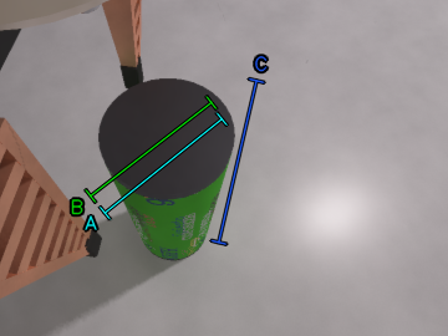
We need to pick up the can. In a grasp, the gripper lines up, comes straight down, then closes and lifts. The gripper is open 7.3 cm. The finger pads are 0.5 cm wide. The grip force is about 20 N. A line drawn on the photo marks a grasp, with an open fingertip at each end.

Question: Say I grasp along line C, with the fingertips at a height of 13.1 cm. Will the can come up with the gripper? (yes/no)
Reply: no
